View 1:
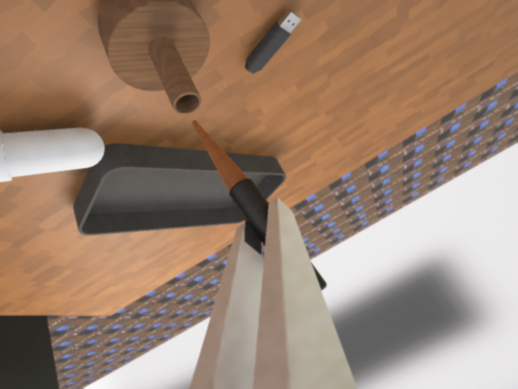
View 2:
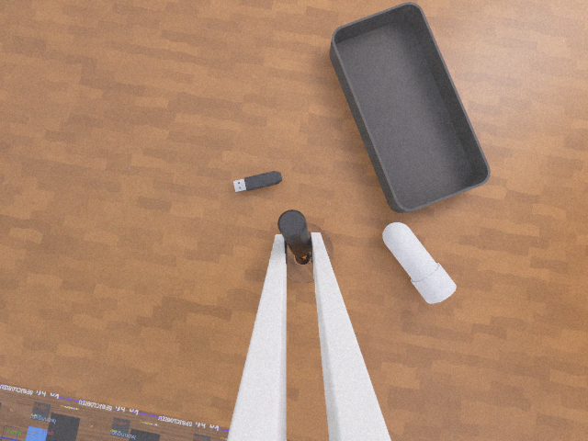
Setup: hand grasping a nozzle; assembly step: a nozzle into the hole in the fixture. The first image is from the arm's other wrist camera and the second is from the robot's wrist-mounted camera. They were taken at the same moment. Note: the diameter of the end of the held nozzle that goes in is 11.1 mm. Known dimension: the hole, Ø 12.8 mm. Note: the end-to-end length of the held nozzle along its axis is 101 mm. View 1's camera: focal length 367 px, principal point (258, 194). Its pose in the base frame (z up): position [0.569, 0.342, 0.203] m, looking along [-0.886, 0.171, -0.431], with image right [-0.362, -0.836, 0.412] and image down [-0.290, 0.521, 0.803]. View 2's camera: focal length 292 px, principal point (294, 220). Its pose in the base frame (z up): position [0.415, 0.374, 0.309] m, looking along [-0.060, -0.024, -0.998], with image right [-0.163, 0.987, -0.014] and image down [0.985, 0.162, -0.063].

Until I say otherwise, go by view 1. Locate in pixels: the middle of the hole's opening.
(187, 104)
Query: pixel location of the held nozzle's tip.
(193, 121)
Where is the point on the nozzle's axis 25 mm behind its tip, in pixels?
(220, 159)
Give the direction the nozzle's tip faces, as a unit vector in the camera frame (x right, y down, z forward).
[-0.56, -0.78, 0.27]
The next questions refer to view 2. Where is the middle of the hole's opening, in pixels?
(302, 256)
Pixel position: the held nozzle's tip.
(304, 257)
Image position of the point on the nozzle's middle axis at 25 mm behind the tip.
(302, 251)
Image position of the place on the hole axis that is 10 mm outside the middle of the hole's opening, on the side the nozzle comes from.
(302, 257)
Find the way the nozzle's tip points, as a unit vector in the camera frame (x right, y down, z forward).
[0.09, 0.27, 0.96]
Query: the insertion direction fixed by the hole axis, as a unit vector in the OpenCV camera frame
[0.01, 0.06, 1.00]
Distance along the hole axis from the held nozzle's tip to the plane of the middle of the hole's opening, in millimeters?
11 mm
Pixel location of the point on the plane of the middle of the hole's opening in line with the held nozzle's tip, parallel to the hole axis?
(304, 256)
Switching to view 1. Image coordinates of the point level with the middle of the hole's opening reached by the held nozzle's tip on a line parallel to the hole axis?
(186, 105)
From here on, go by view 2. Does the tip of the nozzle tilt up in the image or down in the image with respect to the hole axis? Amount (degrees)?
12° down
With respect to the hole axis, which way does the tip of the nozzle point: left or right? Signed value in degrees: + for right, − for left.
4
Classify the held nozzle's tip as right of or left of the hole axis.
right
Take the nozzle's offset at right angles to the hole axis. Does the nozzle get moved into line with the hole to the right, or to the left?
left
